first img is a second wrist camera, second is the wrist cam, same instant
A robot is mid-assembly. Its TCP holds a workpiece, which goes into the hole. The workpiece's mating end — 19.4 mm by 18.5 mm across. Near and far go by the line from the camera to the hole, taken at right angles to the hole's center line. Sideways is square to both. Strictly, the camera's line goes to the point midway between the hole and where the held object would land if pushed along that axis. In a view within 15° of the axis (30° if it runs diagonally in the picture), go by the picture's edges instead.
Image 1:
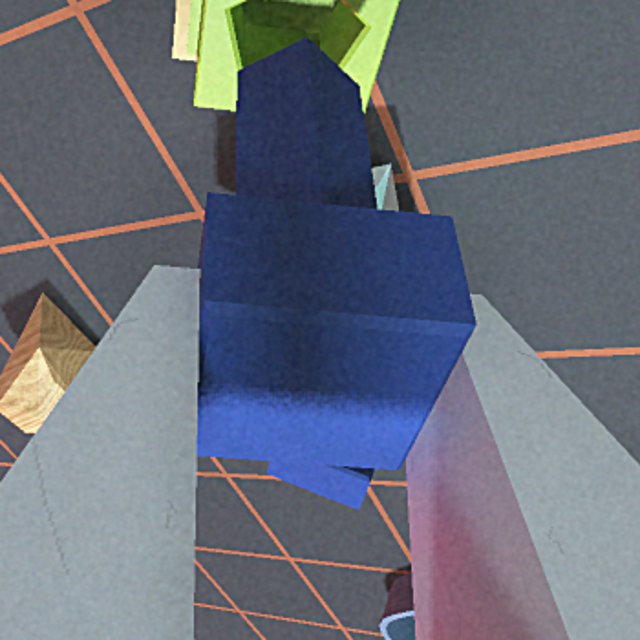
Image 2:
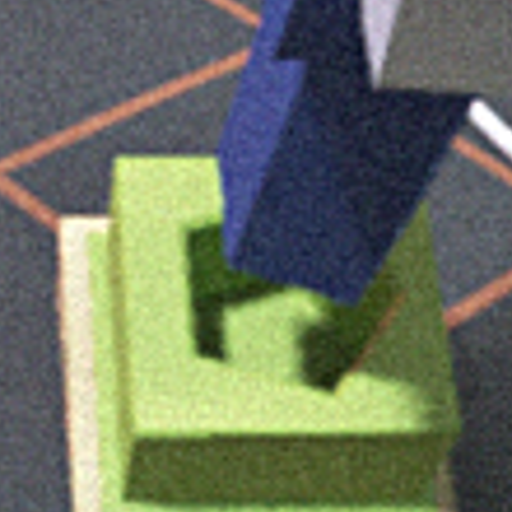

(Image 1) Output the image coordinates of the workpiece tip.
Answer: [294, 95]

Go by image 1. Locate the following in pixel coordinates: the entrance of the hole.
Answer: [294, 39]

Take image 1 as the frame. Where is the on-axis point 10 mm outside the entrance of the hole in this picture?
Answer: [295, 77]

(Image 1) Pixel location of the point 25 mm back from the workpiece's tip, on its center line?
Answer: [301, 200]

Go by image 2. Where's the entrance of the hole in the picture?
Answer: [287, 288]

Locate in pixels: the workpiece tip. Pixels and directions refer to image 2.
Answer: [308, 212]

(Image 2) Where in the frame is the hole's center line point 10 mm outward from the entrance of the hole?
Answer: [304, 238]

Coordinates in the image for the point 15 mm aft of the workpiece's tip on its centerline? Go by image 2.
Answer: [349, 121]

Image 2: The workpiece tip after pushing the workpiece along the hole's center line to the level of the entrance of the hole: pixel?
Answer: [284, 286]

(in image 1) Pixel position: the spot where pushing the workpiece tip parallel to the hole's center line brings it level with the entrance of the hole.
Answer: [292, 40]

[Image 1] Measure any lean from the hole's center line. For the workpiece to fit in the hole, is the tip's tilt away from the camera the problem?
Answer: Yes

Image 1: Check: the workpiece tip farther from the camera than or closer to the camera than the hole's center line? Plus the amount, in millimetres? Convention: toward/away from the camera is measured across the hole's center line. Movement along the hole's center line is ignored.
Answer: 0 mm

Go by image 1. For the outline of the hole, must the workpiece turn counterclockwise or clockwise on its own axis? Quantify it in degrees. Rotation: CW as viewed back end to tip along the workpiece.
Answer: 0°

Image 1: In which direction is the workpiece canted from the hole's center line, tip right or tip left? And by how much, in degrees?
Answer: 1° left

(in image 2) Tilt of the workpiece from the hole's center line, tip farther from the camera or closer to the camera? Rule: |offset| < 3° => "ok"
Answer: ok
